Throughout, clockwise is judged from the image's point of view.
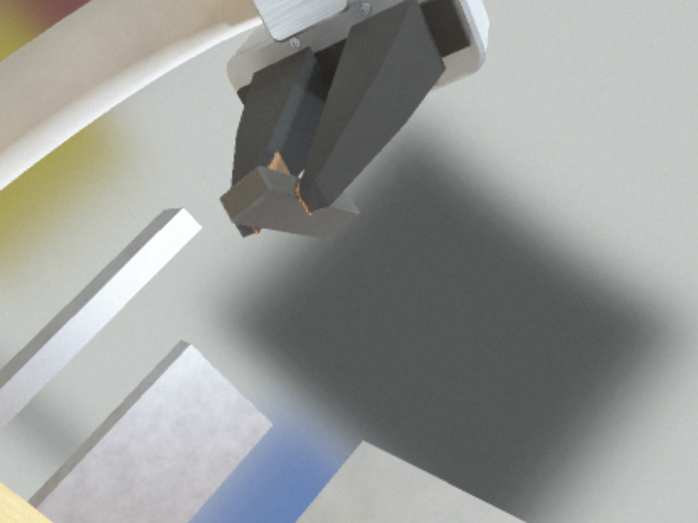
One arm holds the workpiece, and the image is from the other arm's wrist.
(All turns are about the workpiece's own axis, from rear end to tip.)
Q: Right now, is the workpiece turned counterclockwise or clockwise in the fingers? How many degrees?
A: 16.3° counterclockwise
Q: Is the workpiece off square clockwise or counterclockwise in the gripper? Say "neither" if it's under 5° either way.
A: counterclockwise
